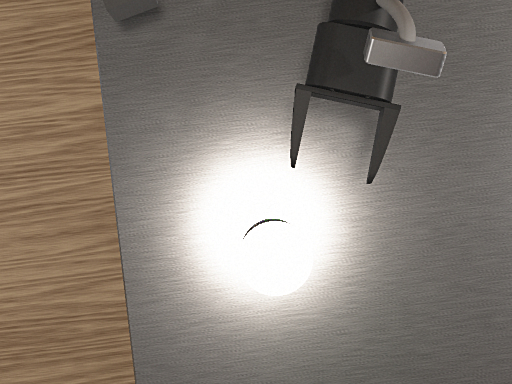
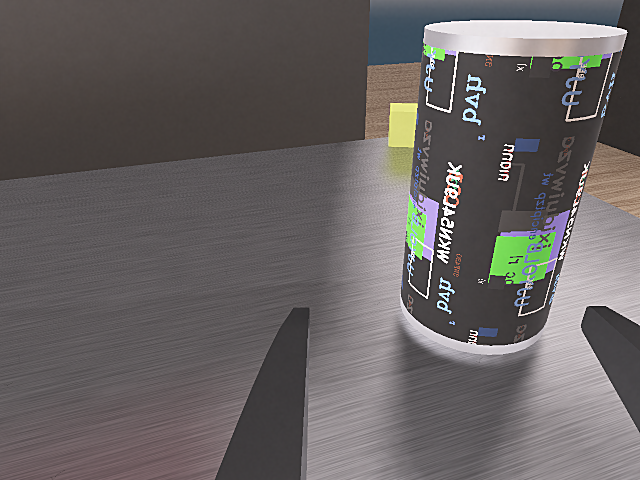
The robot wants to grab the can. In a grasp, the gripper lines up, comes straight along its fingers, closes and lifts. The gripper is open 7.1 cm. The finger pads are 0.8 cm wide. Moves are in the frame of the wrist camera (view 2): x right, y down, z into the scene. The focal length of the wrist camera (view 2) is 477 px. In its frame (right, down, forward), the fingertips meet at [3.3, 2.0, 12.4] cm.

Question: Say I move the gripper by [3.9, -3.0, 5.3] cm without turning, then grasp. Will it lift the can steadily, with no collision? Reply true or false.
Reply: false
